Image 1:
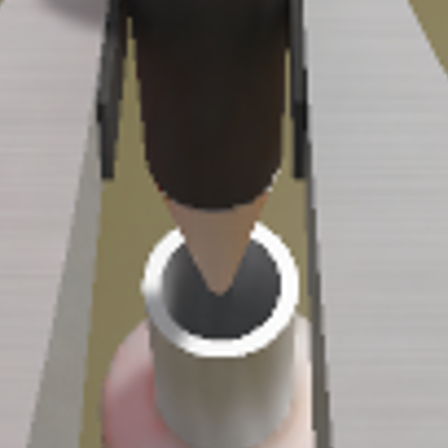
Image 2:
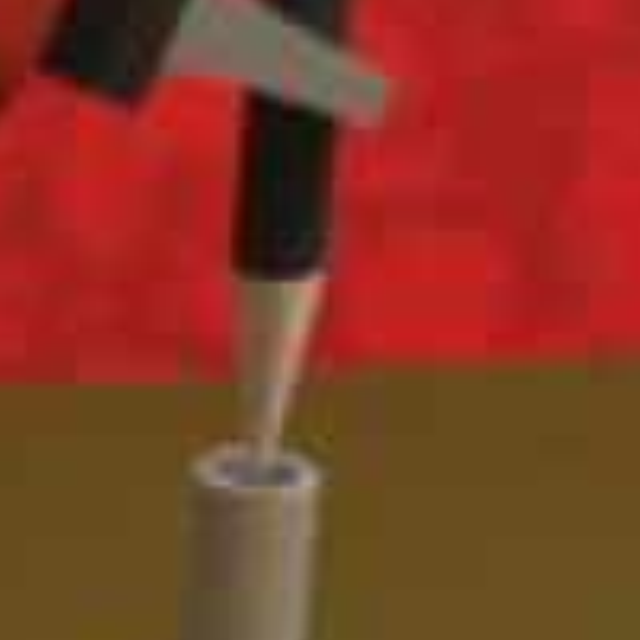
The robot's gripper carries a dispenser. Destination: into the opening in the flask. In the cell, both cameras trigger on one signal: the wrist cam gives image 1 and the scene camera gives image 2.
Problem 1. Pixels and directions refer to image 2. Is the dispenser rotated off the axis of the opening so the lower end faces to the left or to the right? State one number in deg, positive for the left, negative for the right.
0
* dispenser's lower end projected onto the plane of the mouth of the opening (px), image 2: x=256, y=471
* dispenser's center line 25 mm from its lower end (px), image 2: x=274, y=284
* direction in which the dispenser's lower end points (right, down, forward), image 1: [0.00, 0.58, 0.82]
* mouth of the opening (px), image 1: x=220, y=284
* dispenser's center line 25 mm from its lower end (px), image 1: x=214, y=165
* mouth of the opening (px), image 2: x=256, y=471
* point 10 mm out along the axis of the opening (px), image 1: x=219, y=241
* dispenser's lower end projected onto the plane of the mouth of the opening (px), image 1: x=218, y=283
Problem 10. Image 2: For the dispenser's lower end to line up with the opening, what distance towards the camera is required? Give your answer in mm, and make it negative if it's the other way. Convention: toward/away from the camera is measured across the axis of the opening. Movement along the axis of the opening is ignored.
0
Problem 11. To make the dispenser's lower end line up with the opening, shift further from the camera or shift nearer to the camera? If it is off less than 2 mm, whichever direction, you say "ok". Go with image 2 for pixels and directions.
ok
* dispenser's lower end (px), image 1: x=218, y=282
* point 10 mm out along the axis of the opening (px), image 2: x=263, y=398
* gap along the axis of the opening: 0 mm
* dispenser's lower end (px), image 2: x=256, y=470
